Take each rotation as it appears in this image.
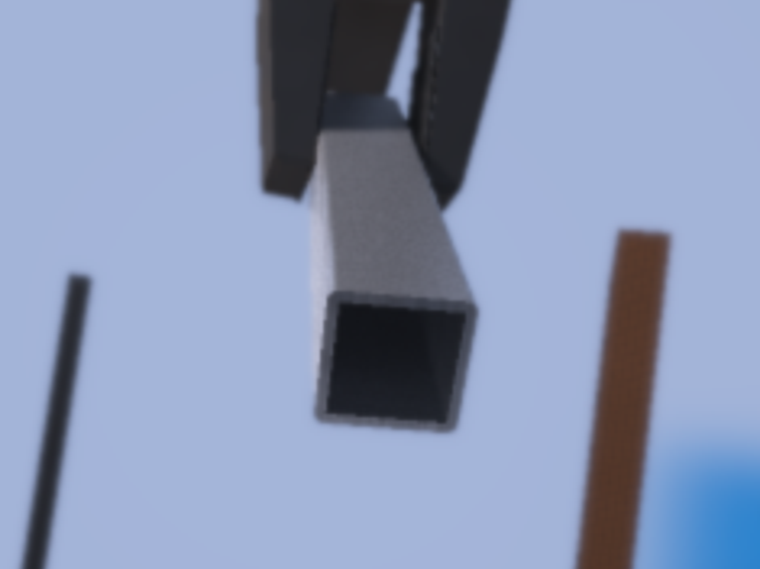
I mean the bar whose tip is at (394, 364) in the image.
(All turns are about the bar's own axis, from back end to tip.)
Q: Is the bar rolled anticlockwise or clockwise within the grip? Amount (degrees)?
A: 6.3° anticlockwise
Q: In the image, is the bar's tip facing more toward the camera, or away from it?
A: toward
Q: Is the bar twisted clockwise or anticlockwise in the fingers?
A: anticlockwise
